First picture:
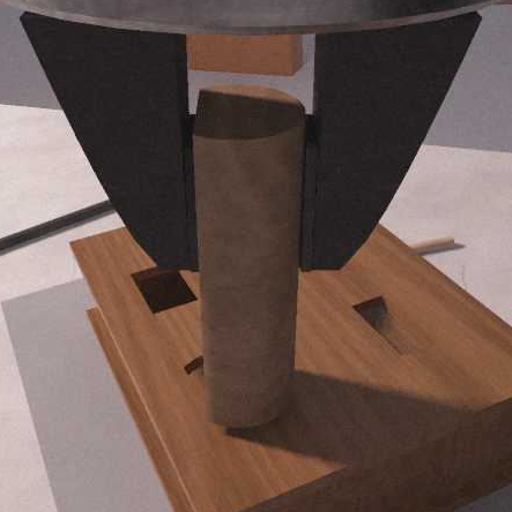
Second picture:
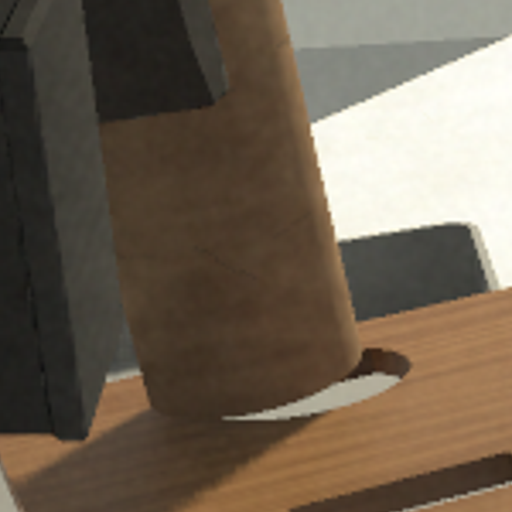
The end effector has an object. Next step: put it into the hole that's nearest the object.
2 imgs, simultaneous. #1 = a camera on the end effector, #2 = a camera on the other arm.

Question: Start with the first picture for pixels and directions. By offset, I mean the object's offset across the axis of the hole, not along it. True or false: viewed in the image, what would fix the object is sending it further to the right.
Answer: False
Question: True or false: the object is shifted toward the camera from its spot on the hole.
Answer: True
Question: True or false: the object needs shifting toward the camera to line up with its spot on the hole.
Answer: False
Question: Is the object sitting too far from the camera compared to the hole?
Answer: No
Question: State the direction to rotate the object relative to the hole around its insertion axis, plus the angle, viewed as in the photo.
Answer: counterclockwise, 24°
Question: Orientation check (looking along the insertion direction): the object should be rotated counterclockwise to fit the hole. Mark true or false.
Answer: True
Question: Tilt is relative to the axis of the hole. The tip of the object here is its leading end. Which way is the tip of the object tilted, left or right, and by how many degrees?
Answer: Left, 4 degrees
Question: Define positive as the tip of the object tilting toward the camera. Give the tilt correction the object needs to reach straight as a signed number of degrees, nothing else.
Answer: 2
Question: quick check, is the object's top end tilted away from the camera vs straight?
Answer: no
